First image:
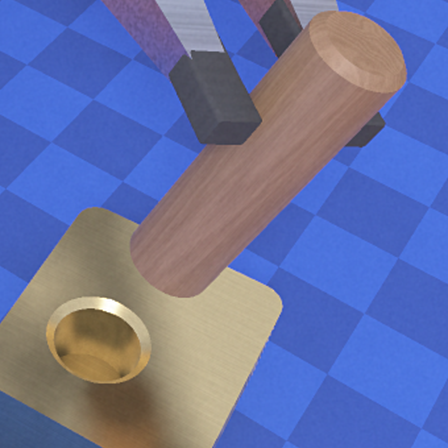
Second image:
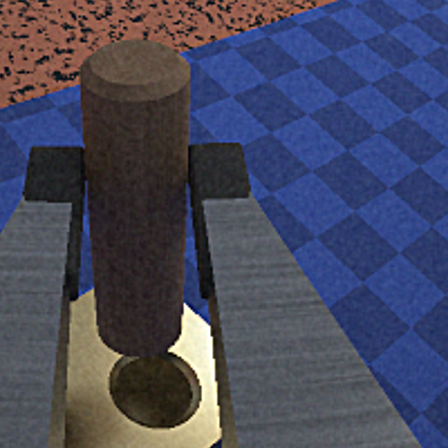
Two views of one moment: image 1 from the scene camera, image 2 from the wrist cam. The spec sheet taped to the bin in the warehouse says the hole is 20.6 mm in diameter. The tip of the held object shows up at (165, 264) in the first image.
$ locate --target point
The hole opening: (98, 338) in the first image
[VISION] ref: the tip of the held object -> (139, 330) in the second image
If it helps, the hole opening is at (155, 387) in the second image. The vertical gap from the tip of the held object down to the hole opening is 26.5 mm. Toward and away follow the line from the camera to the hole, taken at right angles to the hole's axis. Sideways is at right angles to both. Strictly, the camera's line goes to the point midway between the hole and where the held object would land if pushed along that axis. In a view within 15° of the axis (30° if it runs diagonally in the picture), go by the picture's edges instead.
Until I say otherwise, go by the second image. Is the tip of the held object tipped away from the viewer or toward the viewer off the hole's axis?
toward
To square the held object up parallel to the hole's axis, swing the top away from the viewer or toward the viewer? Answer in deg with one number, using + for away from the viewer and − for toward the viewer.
-2
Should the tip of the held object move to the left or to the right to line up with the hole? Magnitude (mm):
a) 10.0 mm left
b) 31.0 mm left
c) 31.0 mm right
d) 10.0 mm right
d
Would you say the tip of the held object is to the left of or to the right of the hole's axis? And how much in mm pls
10.0 mm left
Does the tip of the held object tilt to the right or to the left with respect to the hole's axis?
right
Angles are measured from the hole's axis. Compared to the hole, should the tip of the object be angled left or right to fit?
Left.
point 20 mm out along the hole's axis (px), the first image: (114, 286)
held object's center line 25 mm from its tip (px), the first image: (224, 199)
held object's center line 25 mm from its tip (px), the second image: (138, 256)
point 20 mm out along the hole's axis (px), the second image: (176, 352)
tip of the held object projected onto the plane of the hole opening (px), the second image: (115, 379)
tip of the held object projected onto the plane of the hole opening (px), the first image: (141, 335)
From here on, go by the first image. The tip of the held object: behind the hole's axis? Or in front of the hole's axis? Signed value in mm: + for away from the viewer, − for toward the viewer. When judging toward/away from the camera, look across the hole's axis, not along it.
+5.2
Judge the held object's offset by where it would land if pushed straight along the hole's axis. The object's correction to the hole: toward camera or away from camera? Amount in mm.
Toward camera, 5.2 mm.
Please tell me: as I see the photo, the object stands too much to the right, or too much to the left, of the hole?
Too much to the right
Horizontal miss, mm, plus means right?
9.1 mm
